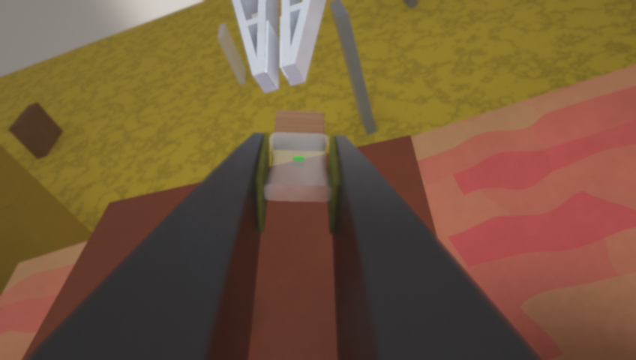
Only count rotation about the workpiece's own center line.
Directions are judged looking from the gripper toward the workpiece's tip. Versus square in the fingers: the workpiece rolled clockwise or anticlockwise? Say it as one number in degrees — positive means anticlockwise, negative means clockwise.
0
